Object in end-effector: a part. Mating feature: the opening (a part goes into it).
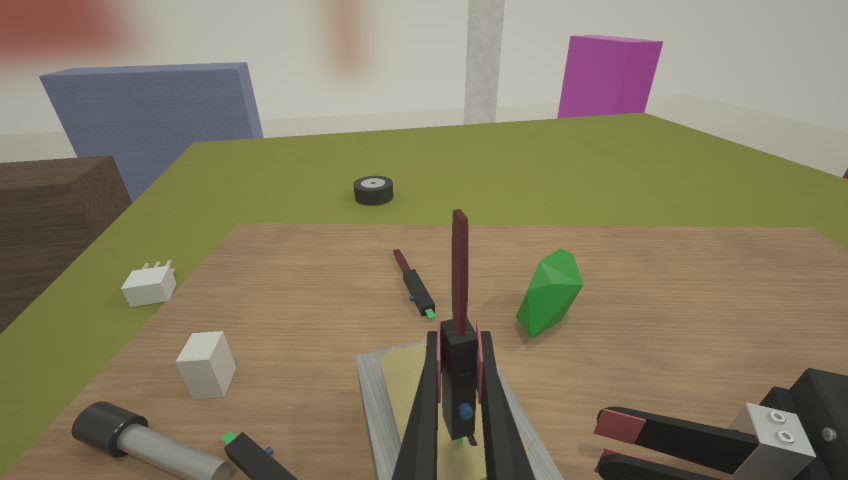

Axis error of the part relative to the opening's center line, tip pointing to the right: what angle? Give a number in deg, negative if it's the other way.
1
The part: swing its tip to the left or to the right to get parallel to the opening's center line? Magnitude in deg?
left, 1°
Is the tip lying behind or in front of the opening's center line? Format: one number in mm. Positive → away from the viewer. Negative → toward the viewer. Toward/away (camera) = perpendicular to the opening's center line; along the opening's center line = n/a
-1
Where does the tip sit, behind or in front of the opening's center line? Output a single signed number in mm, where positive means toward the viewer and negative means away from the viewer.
1
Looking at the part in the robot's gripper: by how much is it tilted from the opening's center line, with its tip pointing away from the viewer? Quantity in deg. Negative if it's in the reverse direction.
1
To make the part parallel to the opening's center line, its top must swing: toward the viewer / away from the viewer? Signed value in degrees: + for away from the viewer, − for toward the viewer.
1
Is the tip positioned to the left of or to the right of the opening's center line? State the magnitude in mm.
left, 5 mm
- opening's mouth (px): (471, 439)
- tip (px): (458, 438)
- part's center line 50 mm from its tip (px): (459, 338)
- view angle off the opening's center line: 33°
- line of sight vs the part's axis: 32°
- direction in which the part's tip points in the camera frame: [0.04, 0.85, 0.52]
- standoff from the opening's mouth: 1 mm
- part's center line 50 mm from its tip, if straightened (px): (463, 336)
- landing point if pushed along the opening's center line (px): (457, 440)
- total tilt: 2°
